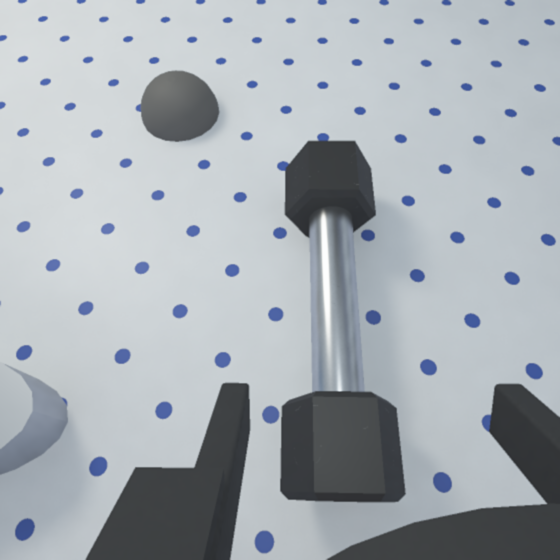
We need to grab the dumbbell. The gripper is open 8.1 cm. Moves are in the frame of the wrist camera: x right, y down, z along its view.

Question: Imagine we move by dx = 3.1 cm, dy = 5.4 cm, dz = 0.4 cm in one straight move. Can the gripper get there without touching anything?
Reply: Yes
